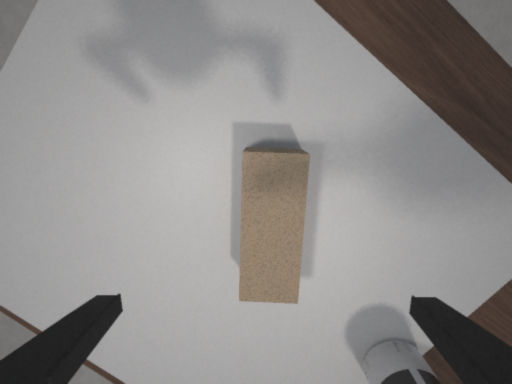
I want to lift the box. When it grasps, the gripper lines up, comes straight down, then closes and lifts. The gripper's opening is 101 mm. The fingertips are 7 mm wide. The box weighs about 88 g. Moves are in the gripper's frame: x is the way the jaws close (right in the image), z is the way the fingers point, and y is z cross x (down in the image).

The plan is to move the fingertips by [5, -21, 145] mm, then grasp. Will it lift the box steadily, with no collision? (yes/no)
yes
